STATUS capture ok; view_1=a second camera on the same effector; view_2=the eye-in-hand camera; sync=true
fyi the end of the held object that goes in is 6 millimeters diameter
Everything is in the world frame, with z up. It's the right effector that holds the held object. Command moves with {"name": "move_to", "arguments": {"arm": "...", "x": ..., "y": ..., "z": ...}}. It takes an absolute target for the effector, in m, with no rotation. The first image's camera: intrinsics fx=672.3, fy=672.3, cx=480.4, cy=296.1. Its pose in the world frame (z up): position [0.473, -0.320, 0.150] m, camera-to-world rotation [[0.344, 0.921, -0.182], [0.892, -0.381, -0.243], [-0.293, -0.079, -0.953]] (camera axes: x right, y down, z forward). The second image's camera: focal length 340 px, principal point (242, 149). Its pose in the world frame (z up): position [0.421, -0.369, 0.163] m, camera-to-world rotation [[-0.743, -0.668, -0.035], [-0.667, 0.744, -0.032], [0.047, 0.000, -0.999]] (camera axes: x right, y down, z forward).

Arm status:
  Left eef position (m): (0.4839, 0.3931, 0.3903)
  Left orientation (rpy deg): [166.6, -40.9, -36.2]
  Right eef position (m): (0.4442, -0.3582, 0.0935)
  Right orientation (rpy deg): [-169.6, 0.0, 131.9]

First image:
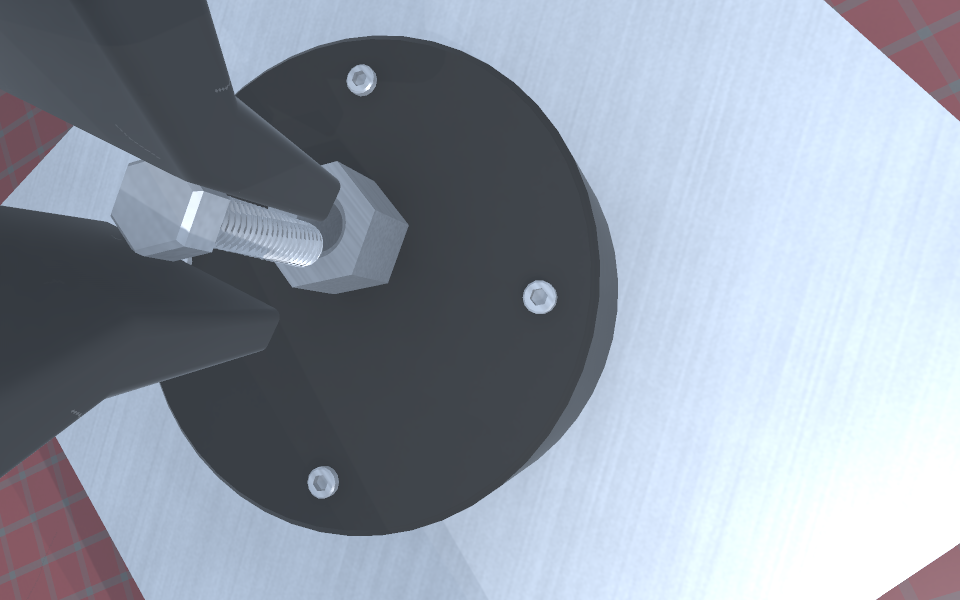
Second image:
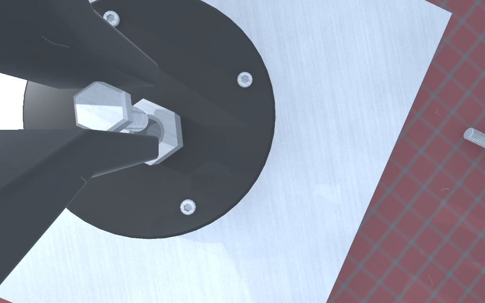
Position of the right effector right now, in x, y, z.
(0.4442, -0.3582, 0.0935)
